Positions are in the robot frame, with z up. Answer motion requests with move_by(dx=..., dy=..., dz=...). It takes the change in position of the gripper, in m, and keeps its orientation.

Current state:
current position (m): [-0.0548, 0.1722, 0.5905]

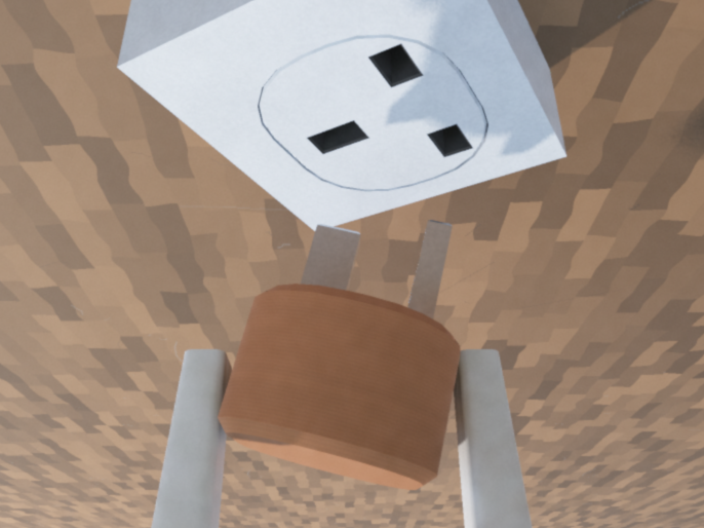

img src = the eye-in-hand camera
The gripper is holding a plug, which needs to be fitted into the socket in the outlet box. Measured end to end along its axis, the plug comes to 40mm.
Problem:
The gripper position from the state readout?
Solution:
[-0.0548, 0.1722, 0.5905]
